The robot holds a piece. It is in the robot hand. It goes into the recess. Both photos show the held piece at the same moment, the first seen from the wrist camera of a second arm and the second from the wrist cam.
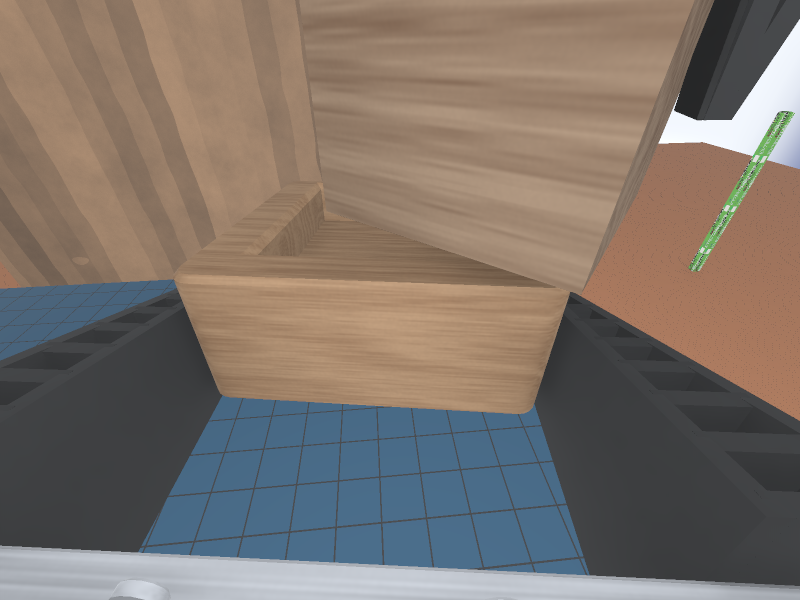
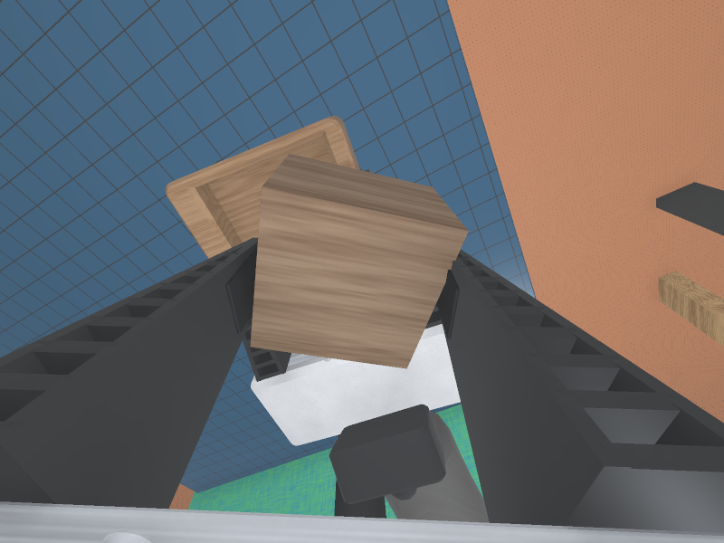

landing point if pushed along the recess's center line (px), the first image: (486, 227)

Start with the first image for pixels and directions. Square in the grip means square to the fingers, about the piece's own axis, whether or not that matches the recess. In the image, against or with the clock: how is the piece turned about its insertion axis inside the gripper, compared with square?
with the clock

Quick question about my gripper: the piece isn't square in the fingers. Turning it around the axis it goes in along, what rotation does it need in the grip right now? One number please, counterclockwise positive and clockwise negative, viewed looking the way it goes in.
13°
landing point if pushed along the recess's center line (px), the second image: (348, 231)
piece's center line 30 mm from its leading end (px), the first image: (514, 51)

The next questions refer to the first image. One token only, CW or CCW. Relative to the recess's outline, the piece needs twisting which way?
CCW

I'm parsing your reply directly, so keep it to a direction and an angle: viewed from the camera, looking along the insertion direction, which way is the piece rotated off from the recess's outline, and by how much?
clockwise 33°
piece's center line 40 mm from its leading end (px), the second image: (348, 290)

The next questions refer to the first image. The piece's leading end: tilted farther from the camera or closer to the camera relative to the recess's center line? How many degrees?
farther, 3 deg

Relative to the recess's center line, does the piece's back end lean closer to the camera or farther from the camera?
closer

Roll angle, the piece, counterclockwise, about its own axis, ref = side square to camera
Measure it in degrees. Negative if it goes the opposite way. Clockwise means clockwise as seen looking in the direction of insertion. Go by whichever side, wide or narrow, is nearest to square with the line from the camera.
-22
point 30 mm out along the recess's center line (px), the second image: (271, 257)
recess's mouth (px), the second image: (287, 228)
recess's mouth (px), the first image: (393, 212)
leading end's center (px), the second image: (348, 236)
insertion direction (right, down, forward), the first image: [0.00, 0.84, 0.54]
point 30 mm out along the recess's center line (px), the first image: (393, 87)

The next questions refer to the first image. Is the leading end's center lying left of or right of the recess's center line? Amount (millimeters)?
right, 24.9 mm

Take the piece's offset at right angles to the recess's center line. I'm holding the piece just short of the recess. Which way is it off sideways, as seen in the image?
Right.
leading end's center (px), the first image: (489, 203)

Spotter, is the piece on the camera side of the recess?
Yes

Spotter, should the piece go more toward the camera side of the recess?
No

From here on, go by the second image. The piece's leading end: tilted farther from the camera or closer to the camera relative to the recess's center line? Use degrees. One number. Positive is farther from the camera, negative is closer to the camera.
-2

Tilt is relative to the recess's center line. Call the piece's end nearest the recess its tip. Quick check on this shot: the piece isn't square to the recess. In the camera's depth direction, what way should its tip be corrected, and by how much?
Away from the camera, 2°
